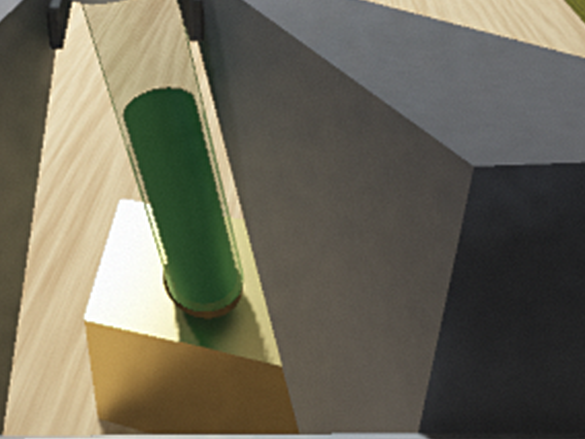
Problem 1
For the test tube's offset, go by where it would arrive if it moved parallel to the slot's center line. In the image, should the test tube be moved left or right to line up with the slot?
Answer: Left
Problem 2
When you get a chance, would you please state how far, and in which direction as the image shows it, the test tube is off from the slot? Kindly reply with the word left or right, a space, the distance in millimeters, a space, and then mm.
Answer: right 1 mm
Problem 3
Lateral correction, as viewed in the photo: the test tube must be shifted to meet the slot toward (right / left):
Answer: Left
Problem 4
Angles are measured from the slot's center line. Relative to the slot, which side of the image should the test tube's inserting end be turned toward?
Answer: Left
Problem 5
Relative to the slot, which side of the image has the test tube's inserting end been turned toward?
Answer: Right
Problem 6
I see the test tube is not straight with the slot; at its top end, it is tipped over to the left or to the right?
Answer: It is tipped to the left.
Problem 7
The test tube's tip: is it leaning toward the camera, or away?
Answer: toward
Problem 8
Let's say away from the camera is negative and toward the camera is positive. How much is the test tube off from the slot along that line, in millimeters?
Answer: +2 mm
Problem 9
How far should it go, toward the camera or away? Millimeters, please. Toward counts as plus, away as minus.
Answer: -2 mm
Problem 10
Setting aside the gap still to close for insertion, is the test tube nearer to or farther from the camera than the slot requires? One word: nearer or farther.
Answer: nearer
